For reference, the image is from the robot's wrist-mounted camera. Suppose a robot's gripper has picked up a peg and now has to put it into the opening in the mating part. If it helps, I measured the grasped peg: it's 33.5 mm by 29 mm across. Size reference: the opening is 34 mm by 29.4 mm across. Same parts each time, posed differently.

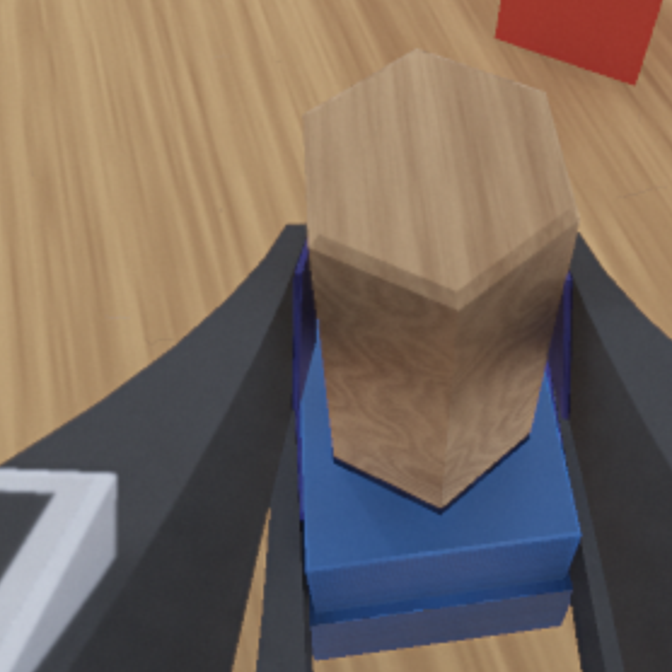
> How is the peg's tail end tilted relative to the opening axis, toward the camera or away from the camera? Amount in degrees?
0°
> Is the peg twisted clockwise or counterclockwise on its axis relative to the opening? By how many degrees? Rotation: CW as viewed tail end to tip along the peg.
0°
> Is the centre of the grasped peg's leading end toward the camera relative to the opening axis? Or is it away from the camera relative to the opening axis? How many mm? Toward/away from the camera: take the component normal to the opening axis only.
0.0 mm
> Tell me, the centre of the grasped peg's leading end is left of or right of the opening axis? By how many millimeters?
0.0 mm
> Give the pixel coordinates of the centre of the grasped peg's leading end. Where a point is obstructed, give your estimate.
(425, 388)

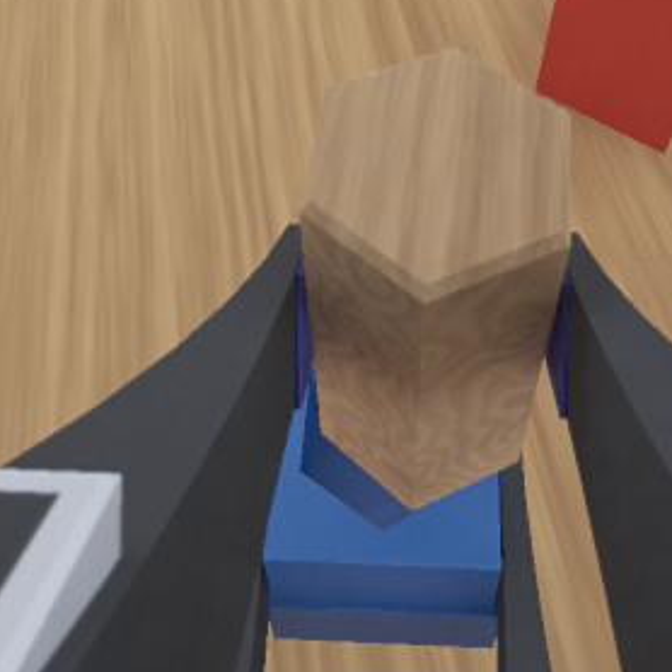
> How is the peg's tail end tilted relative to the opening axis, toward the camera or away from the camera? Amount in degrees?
0°
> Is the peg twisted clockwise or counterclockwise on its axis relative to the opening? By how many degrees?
clockwise, 5°
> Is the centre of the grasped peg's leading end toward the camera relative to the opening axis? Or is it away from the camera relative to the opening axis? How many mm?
toward, 6.2 mm
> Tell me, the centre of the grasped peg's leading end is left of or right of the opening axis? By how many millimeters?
right, 6.1 mm
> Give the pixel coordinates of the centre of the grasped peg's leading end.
(425, 391)

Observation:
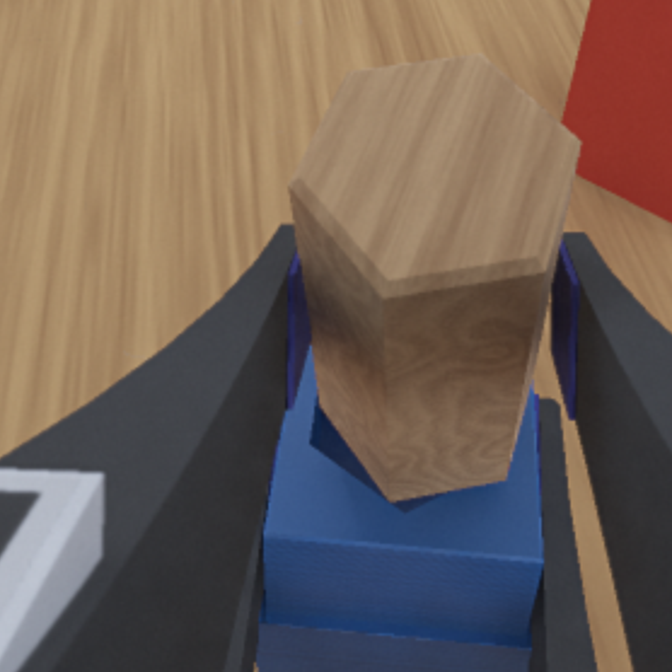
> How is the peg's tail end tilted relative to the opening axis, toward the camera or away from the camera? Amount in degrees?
toward, 11°
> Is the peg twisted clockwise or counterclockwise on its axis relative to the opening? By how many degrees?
clockwise, 17°
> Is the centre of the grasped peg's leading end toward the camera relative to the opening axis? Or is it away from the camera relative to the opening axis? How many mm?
toward, 0.1 mm
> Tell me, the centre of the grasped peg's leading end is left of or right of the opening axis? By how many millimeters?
right, 2.6 mm
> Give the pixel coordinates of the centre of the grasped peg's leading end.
(429, 389)

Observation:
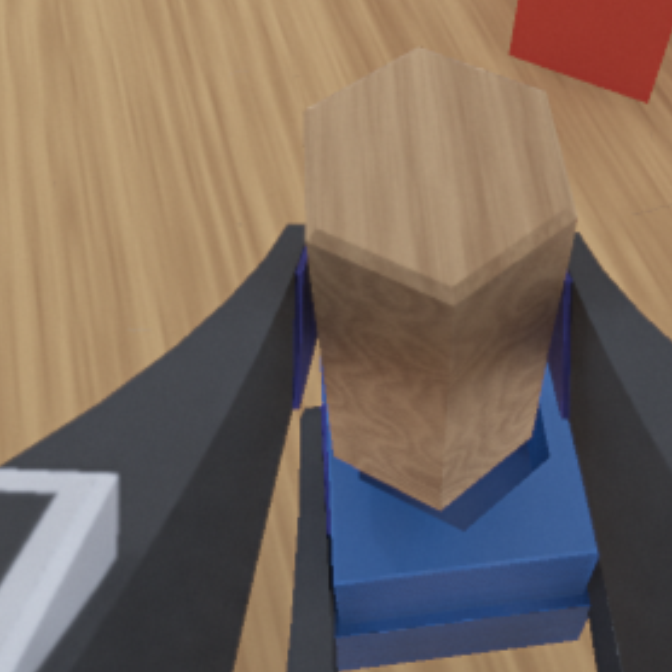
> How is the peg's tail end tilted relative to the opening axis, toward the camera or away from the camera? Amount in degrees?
0°
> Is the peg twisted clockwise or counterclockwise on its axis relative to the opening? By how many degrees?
clockwise, 1°
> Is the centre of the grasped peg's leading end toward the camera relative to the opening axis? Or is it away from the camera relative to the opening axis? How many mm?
toward, 0.6 mm
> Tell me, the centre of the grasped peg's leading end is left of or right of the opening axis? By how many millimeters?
left, 3.4 mm
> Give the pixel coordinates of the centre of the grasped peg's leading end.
(426, 390)

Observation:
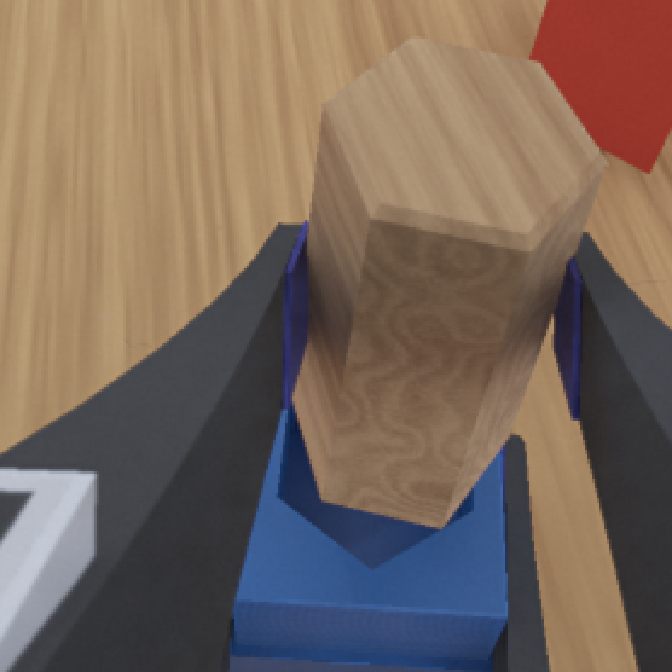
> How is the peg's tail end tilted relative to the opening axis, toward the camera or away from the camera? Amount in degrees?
away, 6°
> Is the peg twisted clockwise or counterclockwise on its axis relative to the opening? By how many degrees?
counterclockwise, 22°
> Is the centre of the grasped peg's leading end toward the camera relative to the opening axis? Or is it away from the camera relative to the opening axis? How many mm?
away, 0.4 mm
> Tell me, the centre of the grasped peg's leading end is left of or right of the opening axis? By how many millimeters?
right, 2.2 mm
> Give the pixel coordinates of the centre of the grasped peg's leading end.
(397, 416)

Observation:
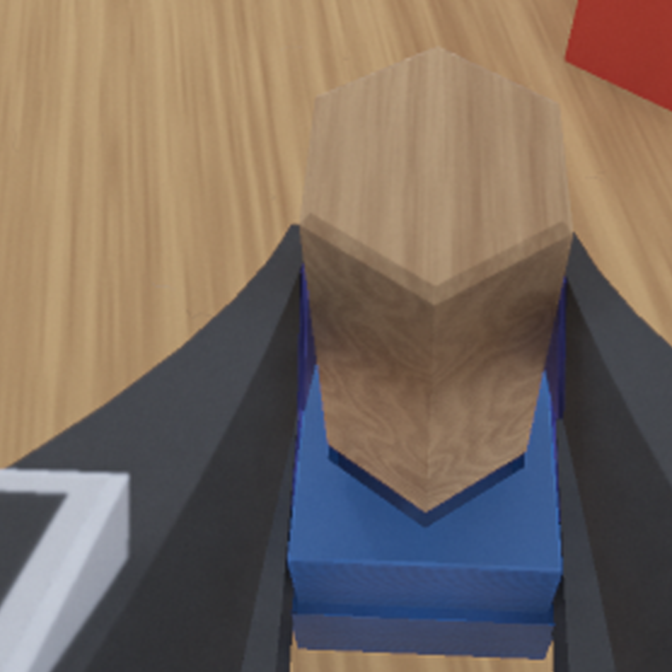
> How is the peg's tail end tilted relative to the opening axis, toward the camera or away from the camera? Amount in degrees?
0°
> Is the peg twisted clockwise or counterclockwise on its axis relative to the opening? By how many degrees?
0°
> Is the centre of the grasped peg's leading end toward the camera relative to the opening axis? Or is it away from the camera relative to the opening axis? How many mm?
away, 0.1 mm
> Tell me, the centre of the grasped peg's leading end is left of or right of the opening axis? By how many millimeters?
0.0 mm
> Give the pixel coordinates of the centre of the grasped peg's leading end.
(427, 391)

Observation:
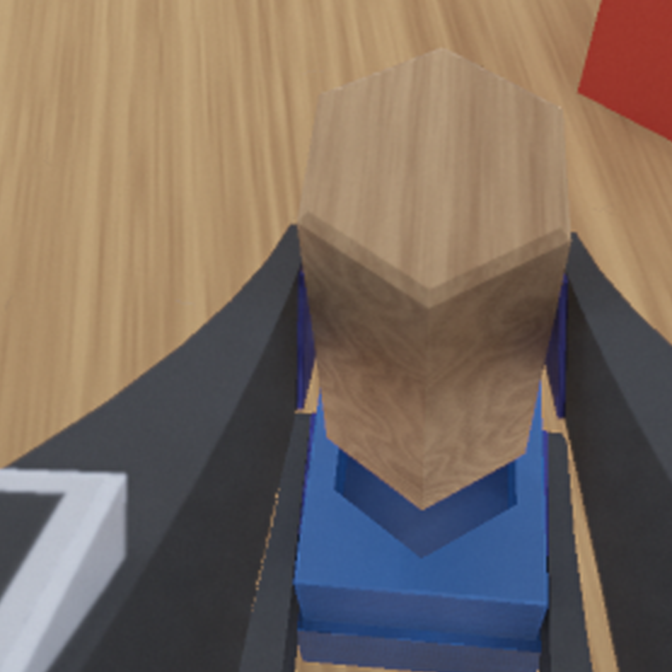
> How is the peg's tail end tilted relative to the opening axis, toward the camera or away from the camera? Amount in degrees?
0°
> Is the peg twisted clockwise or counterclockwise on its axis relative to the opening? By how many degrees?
0°
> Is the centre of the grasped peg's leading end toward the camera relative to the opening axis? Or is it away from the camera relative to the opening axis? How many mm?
0.0 mm
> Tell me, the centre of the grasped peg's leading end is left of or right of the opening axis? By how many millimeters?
left, 0.2 mm
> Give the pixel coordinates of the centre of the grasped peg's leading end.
(428, 389)

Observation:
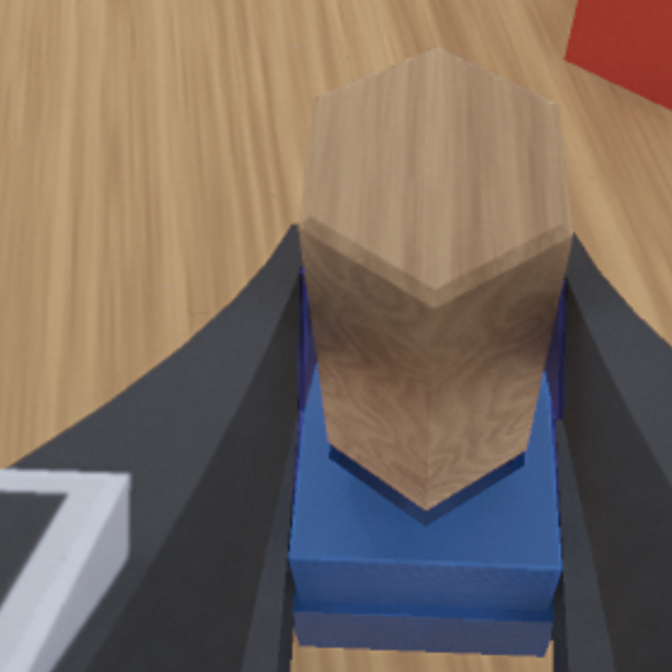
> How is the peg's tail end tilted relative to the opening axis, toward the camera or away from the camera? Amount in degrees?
0°
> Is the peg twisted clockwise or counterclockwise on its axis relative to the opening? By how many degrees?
0°
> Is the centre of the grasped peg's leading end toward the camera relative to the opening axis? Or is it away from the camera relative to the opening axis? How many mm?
0.0 mm
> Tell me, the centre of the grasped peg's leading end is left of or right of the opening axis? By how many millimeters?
0.0 mm
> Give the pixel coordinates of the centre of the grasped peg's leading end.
(427, 389)
